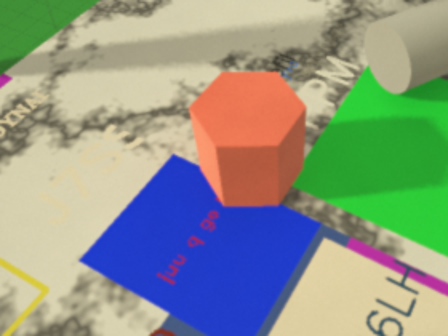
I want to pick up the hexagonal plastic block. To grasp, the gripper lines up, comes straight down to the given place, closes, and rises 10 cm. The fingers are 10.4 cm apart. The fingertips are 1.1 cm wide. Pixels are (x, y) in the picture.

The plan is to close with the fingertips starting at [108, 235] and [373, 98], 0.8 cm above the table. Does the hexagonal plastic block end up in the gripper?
Yes.
